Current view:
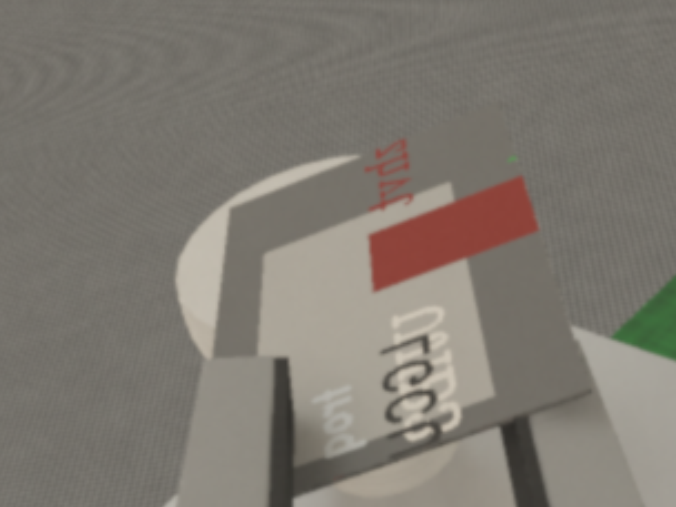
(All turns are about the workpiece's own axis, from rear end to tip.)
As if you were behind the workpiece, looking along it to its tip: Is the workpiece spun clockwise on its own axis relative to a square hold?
No
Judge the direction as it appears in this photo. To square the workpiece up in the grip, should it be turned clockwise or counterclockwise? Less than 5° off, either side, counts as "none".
Clockwise
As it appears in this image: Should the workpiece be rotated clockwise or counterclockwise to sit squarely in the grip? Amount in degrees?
21° clockwise
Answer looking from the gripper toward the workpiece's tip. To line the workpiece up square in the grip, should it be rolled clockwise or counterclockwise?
Clockwise
